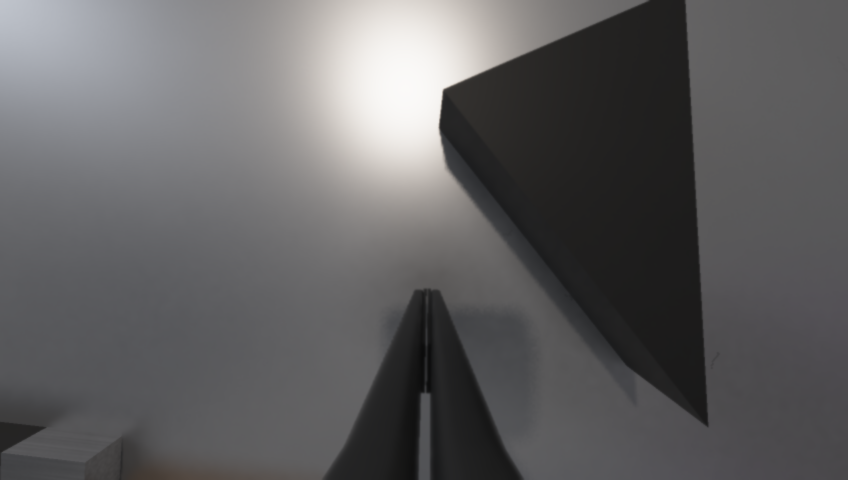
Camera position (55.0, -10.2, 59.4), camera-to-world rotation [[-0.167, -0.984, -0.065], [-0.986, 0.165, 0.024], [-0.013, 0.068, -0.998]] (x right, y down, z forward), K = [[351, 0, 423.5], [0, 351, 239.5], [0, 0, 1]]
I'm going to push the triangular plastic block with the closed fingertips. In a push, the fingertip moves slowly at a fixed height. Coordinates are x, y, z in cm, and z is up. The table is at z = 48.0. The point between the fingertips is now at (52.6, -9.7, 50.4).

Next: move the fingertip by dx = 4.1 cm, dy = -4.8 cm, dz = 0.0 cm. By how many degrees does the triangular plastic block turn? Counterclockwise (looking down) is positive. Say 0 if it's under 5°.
-36
